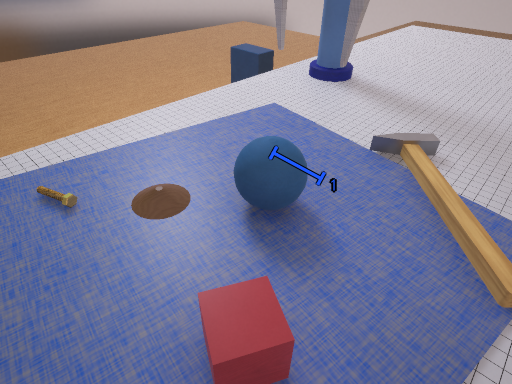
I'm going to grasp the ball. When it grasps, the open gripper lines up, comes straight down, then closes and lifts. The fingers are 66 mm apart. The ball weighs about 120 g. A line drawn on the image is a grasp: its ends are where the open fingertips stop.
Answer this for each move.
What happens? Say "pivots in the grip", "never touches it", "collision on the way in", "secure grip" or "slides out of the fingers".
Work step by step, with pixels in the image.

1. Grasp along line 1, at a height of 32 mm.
Open fingertips: (273, 152) and (321, 178)
Way in: clear.
The fingers overlap it by 20 mm from their tips.
They meet a corner or a slope.
That's too steep for friction to hold.
Answer: slides out of the fingers
